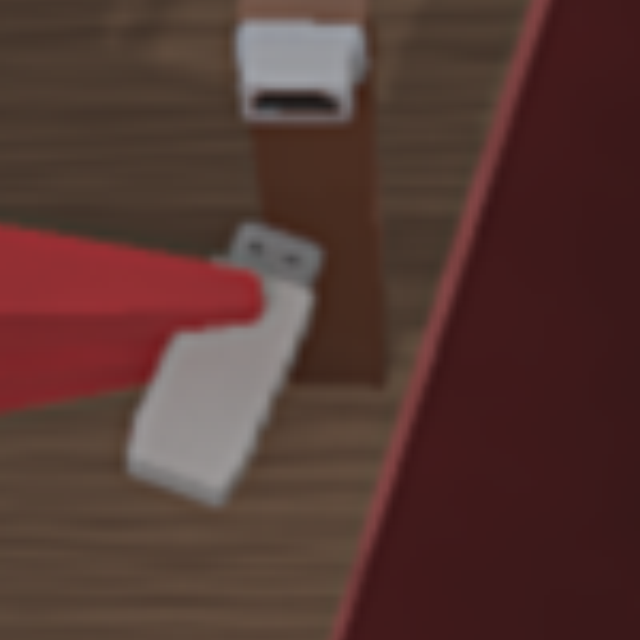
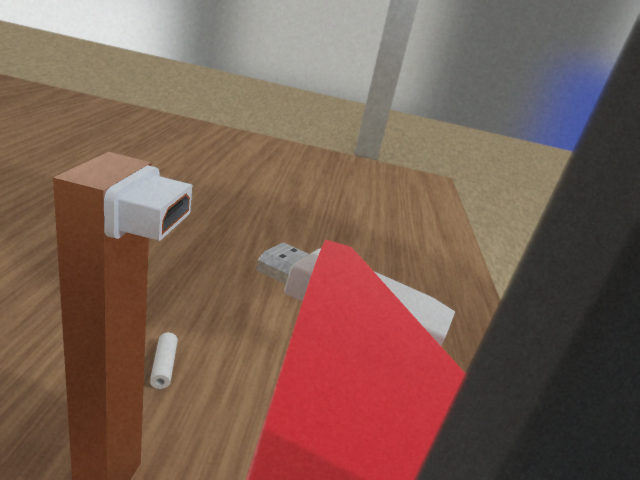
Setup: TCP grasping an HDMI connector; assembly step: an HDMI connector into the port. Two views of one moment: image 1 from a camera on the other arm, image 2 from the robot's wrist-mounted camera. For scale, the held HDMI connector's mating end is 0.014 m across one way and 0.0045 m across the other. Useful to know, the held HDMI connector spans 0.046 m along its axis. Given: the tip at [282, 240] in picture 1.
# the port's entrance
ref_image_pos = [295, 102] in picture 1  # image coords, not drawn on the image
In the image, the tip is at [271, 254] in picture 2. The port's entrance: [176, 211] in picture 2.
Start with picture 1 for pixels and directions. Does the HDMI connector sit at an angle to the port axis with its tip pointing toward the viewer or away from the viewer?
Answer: Toward

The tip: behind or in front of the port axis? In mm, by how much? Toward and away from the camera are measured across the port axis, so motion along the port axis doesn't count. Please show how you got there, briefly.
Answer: Picture 1: tip at [282, 240], port at [295, 102]
Picture 2: tip at [271, 254], port at [176, 211]
Let g be the gap along the axis, d the offset away from picture 1's camera, and s the offset to the right in picture 1
s ≈ 0.8 mm
In picture 1 it looks 22.4 mm out along the axis: 0.76 g + 0.65 d = 22.4
In picture 2 it looks 4.5 mm across the axis (down is positive): 0.95 d - 0.33 s = 4.5
Solving: g = 25.2 mm, d = 5.0 mm
Final answer: 5.0 mm behind

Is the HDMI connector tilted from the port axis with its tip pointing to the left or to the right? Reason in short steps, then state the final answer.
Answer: Tip at [282, 240]
30 mm back along its center line: [213, 394]
If it were straight, that would be at [264, 398]
The difference has a component of 51.1 px to the left
At about 6.51 px/mm, that's 51.1 / 6.51 = 7.8 mm
Its tail end leans asin(7.8 / 30) = 15° that way, so its tip points to the right
Final answer: Right

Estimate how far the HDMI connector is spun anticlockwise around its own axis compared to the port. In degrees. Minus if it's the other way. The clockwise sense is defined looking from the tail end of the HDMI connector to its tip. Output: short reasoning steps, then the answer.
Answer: Across its tip, its midline runs from [242, 225] to [323, 254]
Matched to the port, that would run from [243, 229] to [323, 251]
So it's rolled about 8° clockwise
Final answer: -8

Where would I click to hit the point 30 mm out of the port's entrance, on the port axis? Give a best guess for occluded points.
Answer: [277, 245]

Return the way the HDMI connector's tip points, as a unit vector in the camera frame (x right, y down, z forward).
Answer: [0.31, -0.82, 0.48]

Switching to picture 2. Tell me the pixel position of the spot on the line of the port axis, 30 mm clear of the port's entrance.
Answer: [293, 241]

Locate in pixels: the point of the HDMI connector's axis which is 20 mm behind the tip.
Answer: [342, 287]

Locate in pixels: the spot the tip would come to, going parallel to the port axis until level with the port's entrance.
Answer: [175, 229]

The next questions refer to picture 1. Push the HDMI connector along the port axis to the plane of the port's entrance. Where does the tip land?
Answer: [297, 121]

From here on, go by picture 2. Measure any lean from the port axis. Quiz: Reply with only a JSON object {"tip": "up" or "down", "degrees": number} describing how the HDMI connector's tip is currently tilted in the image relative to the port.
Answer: {"tip": "up", "degrees": 9}
